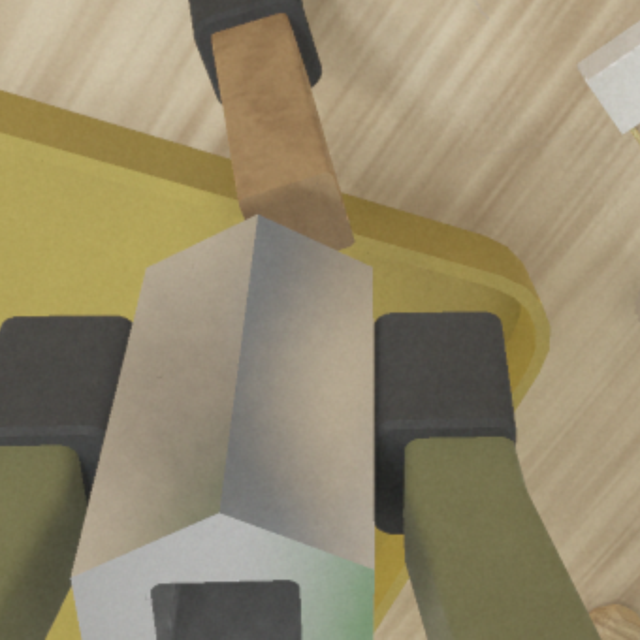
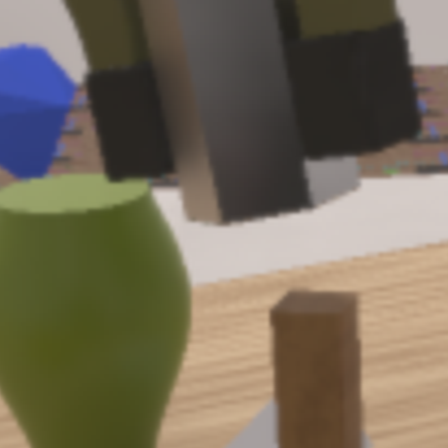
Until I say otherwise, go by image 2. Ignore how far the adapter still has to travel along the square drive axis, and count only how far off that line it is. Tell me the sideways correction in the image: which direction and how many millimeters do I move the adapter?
Right, 4.7 mm
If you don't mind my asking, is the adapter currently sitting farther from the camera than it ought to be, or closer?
farther
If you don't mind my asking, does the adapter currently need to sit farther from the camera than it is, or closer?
closer
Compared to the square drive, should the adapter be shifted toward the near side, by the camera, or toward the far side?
Toward the near side, 1.6 mm.
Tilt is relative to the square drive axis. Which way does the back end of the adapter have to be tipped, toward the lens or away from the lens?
Toward the lens
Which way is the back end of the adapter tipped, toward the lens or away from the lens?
Away from the lens
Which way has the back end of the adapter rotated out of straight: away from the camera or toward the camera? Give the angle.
Away from the camera, 5°
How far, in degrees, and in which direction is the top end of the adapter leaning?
8° to the left
